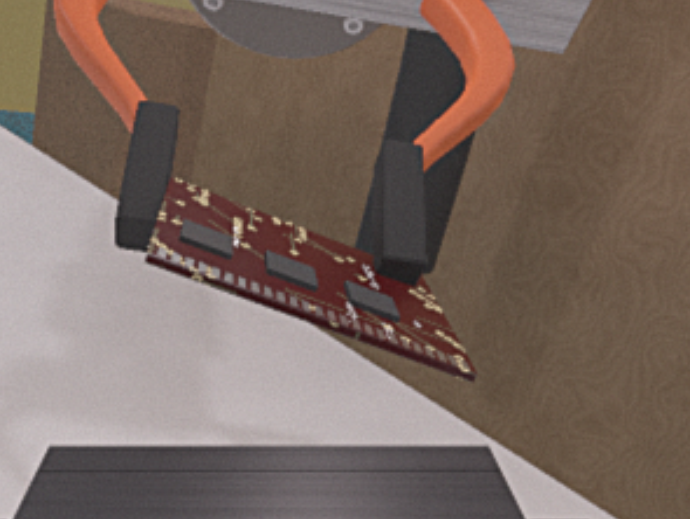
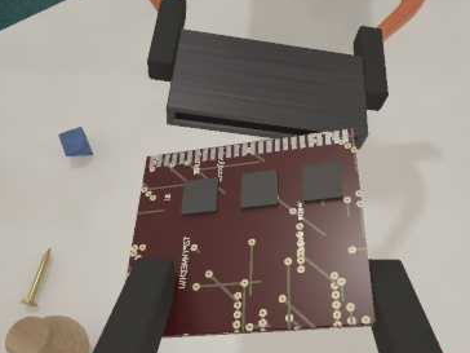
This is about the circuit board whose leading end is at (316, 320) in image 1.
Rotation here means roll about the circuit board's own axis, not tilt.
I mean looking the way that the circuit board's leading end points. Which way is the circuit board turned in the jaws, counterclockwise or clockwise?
Counterclockwise
